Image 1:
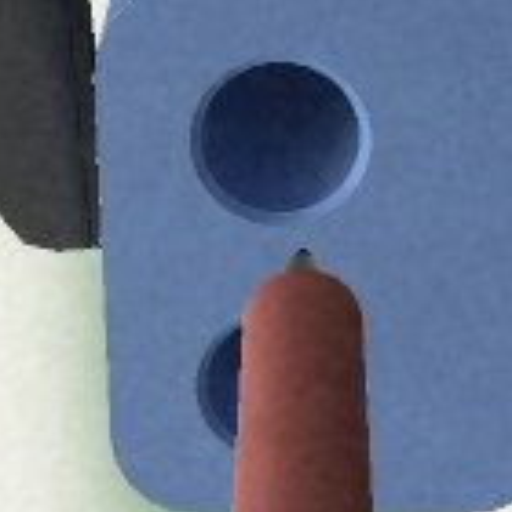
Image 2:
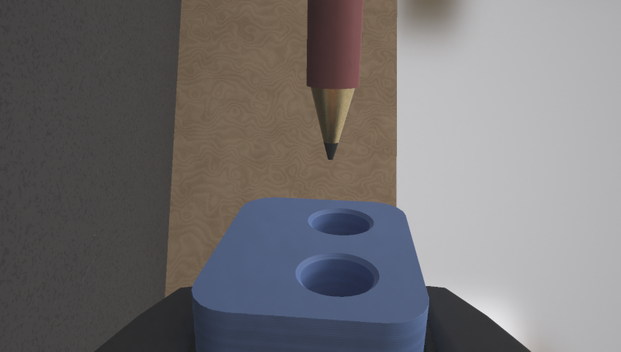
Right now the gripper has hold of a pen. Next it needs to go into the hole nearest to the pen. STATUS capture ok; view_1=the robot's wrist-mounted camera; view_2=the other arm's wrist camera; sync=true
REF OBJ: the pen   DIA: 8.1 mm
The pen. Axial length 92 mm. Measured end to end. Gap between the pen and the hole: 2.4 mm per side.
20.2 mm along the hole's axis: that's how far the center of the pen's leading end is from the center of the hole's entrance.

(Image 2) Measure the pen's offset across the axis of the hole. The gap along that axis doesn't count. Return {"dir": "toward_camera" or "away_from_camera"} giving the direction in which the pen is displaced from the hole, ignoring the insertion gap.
{"dir": "away_from_camera"}
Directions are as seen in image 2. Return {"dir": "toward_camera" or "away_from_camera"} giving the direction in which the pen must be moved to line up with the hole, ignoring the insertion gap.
{"dir": "toward_camera"}
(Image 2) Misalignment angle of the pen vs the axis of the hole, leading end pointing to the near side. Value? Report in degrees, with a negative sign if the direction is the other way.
0
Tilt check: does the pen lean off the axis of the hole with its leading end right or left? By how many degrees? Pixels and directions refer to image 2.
0°
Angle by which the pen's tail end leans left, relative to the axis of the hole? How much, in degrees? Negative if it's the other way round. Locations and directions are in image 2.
0
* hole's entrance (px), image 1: (280, 142)
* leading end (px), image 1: (302, 253)
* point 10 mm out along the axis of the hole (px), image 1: (279, 189)
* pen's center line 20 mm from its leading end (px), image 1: (302, 379)
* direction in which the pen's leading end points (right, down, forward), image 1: [0.04, -0.47, 0.88]
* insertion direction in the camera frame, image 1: [0.04, -0.47, 0.88]
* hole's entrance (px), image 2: (337, 272)
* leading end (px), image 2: (330, 159)
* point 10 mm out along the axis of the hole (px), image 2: (339, 220)
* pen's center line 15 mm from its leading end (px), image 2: (333, 63)
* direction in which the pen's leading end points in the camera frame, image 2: [-0.02, 0.95, 0.31]
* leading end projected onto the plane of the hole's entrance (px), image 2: (327, 270)
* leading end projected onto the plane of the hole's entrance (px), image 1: (302, 151)
